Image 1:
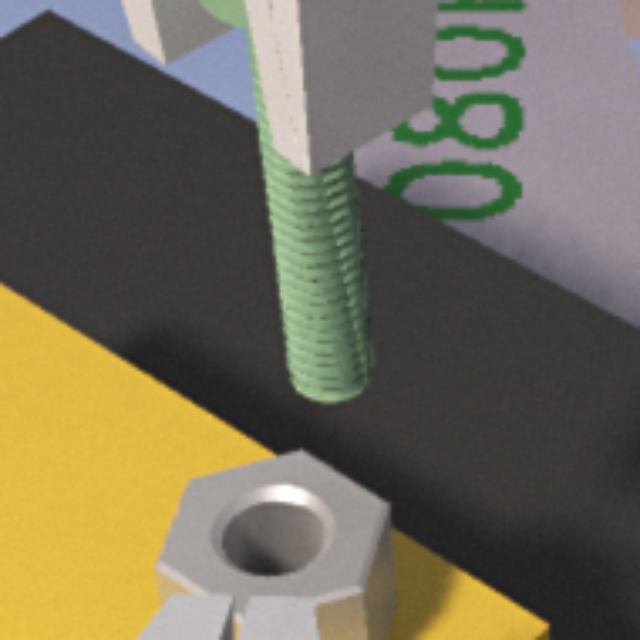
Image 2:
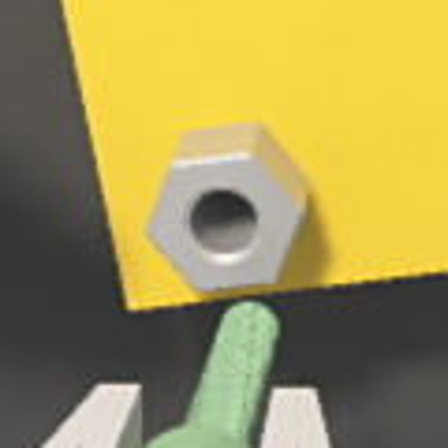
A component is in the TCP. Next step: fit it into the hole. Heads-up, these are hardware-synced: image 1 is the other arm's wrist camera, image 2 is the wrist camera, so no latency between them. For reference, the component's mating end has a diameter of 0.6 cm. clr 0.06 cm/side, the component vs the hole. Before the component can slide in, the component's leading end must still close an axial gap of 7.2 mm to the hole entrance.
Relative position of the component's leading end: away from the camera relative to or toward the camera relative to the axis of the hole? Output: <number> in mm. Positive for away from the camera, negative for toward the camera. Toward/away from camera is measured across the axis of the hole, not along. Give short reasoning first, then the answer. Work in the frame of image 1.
Image 1: leading end at (332, 374), hole at (273, 530)
Image 2: leading end at (250, 328), hole at (223, 224)
Let g be the gap along the axis, d the offset away from image 1's camera, and s the offset to the right in image 1
s ≈ 5.2 mm
In image 1 it looks 10.2 mm out along the axis: 0.69 g + 0.72 d - 0.01 s = 10.2
In image 2 it looks 5.6 mm across the axis (right is positive): 0.96 d - 0.28 s = 5.6
Solving: g = 7.2 mm, d = 7.4 mm
So: +7.4
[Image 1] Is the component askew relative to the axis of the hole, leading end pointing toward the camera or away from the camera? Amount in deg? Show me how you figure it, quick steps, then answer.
If it were straight, the component would be seen about 47° from end-on
It's seen about 45° from end-on
Its tail end leans 47 - 45 = 2° toward the camera, so its leading end points away from the camera
So: Away, 2 degrees
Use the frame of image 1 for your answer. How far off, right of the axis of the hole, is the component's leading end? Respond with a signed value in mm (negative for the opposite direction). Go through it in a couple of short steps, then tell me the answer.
Leading end at (332, 374), hole at (273, 530)
Gap along the axis ≈ 7.2 mm
Pushed straight in, it lands at (339, 447)
Its miss has a component of 75.1 px right
Scale that way ≈ 14.36 px/mm
Offset = 75.1 / 14.36 = 5.2 mm
So: +5.2
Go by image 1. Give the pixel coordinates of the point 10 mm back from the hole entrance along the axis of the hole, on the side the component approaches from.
(260, 426)
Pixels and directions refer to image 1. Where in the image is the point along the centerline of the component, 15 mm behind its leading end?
(314, 213)
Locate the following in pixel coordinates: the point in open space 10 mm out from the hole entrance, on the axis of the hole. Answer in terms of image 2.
(212, 261)
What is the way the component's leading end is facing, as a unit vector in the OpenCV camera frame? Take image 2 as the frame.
[0.03, -0.33, 0.94]
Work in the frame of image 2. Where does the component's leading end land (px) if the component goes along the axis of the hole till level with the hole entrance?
(256, 300)
